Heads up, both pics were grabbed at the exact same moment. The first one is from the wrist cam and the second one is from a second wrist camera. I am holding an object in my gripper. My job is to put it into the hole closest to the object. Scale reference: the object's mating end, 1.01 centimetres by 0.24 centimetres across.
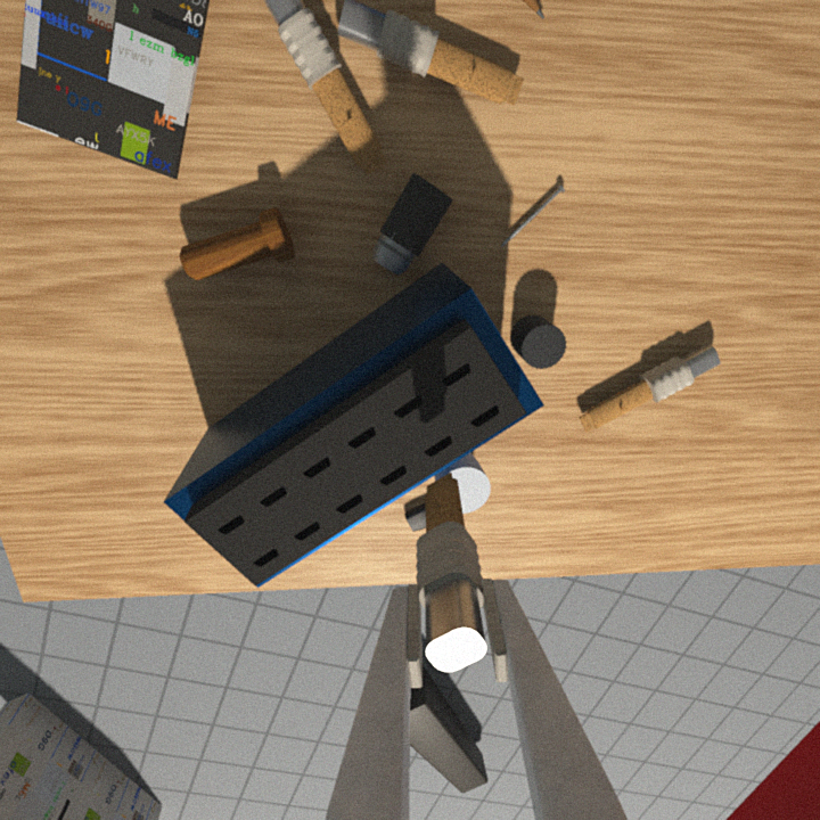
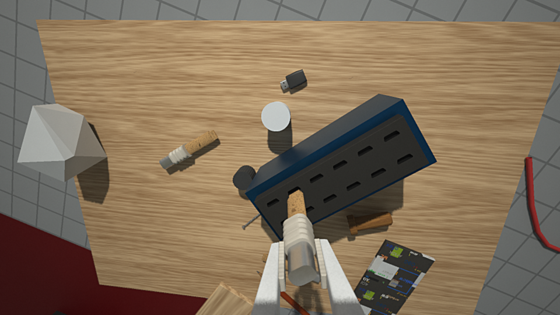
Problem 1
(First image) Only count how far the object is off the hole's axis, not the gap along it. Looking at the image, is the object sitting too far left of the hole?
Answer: Yes
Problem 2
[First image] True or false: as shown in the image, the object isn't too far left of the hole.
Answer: False
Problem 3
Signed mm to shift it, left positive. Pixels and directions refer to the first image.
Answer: -3 mm
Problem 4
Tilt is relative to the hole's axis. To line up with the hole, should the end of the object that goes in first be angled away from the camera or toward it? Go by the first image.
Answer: toward
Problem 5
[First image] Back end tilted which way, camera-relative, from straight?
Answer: Toward the camera.
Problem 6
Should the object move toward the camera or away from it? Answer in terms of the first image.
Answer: toward
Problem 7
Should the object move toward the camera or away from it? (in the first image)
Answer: toward
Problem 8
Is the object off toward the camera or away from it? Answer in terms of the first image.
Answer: away
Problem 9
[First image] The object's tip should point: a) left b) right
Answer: a
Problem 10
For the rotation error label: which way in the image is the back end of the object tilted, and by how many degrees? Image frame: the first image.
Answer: Left, 5°
